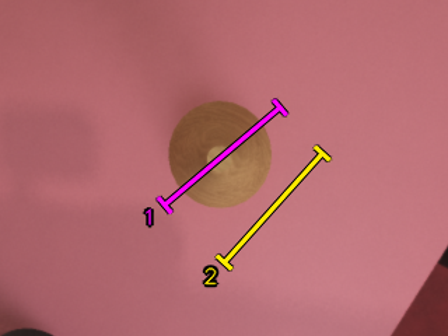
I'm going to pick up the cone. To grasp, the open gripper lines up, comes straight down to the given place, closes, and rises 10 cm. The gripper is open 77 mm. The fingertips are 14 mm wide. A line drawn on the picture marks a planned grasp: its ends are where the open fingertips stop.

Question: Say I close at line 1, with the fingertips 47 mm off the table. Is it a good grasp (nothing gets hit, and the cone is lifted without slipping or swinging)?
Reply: Yes.
